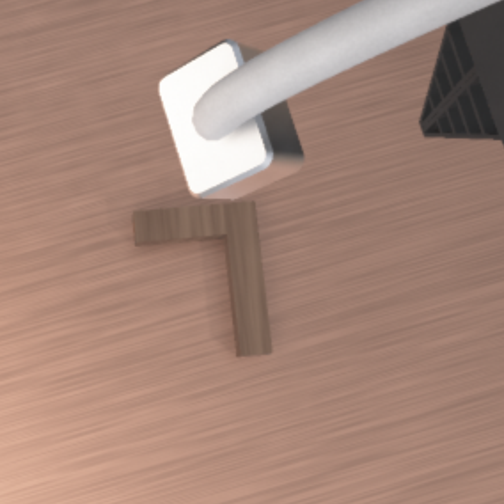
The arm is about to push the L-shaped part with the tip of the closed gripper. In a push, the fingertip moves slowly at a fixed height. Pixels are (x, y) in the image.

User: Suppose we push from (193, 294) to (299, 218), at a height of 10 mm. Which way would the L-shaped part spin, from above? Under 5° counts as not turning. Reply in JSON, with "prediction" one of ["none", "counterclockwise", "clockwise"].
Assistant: {"prediction": "counterclockwise"}
